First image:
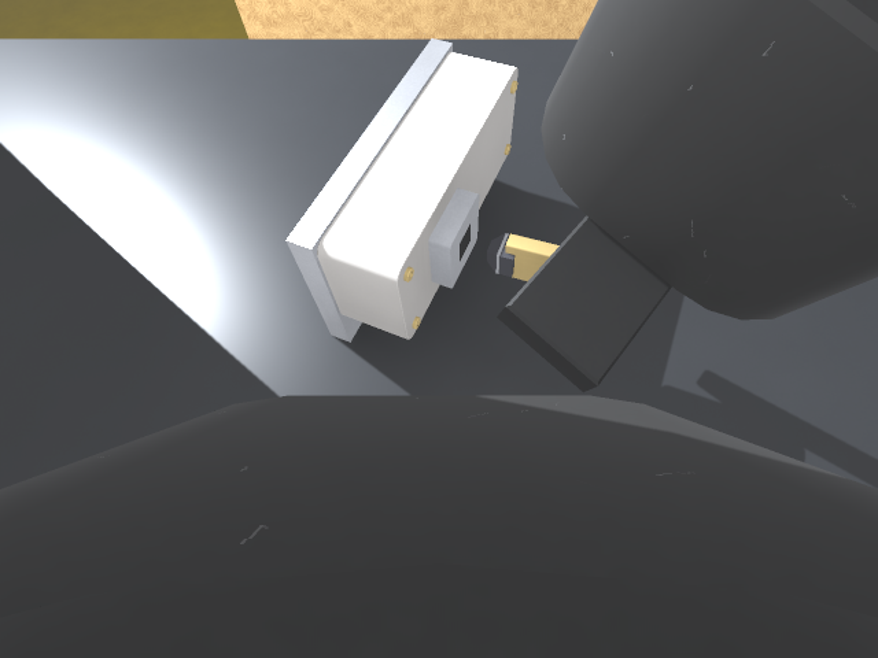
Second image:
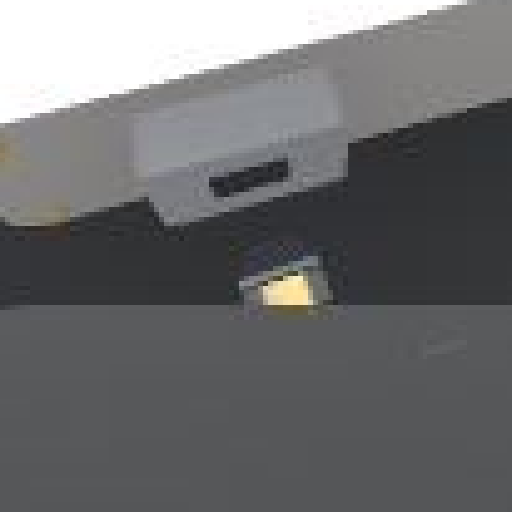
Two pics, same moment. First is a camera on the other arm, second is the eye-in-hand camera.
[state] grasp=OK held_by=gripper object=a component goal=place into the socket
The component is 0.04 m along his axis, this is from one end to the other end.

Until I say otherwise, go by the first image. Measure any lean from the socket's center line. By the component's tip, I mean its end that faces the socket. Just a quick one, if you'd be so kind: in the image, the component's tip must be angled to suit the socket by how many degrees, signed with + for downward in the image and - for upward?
-4°
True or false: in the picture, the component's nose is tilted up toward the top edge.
False
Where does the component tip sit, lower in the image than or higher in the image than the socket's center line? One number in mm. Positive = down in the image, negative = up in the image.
0.0
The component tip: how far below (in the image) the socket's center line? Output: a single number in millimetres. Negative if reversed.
0.0
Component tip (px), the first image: x=489, y=250
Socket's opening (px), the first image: x=465, y=242
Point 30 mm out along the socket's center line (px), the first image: x=557, y=272
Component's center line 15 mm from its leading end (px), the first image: x=536, y=262
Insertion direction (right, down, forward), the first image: [-0.91, -0.34, 0.22]
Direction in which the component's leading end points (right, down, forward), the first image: [-0.93, -0.28, 0.25]
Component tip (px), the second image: x=269, y=245
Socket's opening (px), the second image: x=250, y=179
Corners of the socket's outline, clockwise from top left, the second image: x=207, y=179, x=288, y=157, x=291, y=178, x=215, y=199
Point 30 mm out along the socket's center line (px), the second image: x=324, y=439
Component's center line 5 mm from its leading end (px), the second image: x=283, y=287
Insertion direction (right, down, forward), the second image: [-0.28, -0.92, 0.26]
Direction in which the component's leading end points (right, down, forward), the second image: [-0.32, -0.90, 0.30]
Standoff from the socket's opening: 8.1 mm
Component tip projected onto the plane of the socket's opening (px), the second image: x=250, y=179
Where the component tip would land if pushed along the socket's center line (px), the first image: x=465, y=242
